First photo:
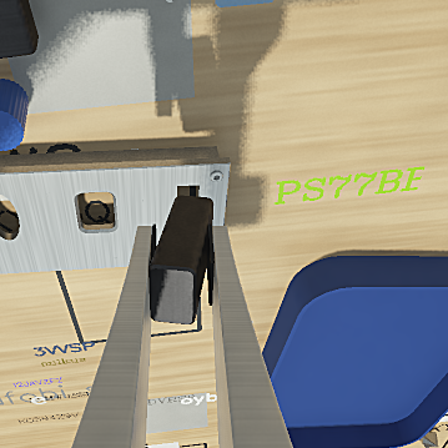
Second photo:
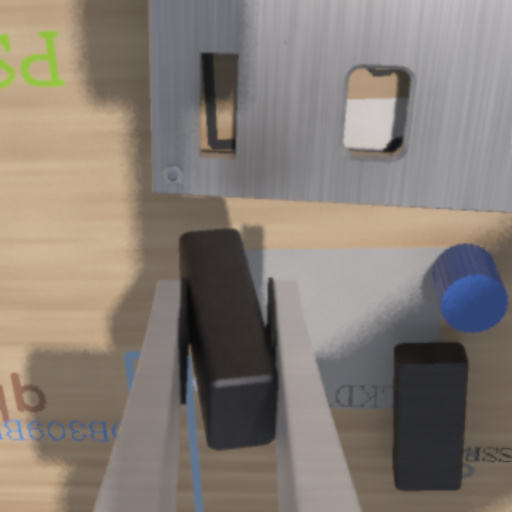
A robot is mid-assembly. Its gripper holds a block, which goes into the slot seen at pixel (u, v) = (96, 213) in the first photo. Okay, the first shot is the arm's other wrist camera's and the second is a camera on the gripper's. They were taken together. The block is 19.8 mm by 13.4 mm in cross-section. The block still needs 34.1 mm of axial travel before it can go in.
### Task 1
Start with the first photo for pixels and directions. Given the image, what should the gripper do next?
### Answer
Swing the block's rear end 14° to the right and 16° away from the viewer, pivoting on its tip. Shift the block 36.1 mm to the left and 24.9 mm away from the viewer. Then push it straight in.
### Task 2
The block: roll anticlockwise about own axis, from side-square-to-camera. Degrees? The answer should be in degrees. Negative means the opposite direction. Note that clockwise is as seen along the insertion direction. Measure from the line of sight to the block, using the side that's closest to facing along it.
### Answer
13
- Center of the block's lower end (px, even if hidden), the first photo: x=193, y=221
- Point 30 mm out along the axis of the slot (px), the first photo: x=96, y=267
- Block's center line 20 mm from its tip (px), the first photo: x=184, y=251
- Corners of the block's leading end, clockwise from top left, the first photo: x=176, y=196, x=211, y=198, x=209, y=245, x=176, y=242
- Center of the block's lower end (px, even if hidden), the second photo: x=209, y=263
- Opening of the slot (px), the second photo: x=376, y=114
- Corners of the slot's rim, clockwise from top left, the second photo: x=350, y=68, x=413, y=71, x=402, y=158, x=342, y=155
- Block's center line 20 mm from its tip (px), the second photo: x=223, y=325
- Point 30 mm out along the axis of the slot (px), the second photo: x=384, y=153
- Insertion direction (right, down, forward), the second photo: [0.10, -0.49, 0.87]
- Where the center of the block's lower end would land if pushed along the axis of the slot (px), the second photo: x=224, y=207
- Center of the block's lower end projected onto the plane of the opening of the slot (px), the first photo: x=183, y=160
